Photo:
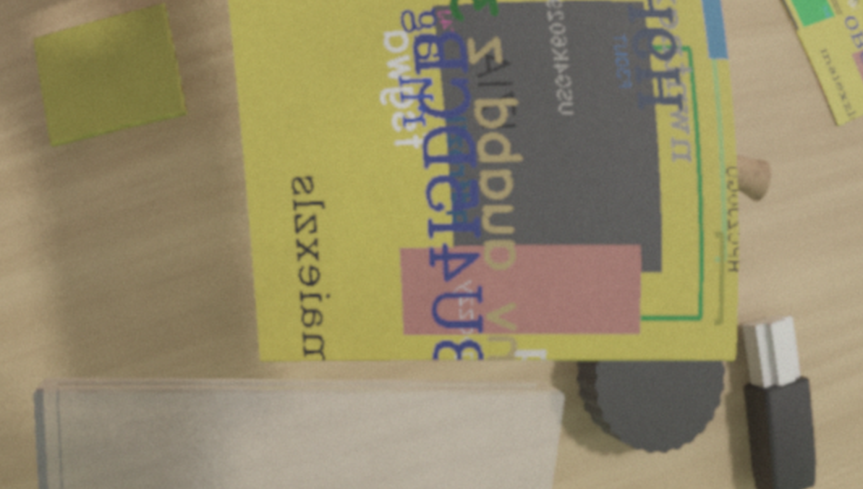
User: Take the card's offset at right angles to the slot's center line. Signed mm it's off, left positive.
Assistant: -20.7 mm
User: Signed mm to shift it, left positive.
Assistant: 20.7 mm
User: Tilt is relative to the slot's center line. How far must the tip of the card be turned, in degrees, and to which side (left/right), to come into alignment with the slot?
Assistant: 5.1 degrees, left
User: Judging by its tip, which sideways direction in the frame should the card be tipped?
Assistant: Left
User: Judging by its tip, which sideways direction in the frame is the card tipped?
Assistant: Right
